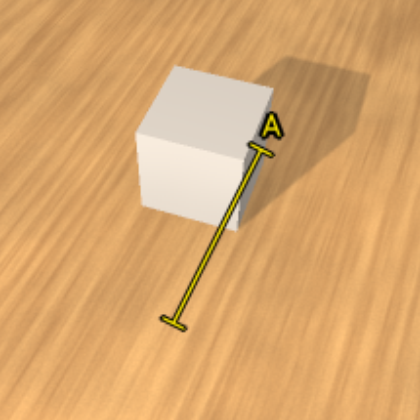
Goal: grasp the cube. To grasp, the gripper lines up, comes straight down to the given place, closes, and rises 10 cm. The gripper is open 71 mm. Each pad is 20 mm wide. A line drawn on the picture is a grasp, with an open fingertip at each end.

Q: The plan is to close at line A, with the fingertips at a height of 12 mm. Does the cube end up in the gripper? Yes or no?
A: No
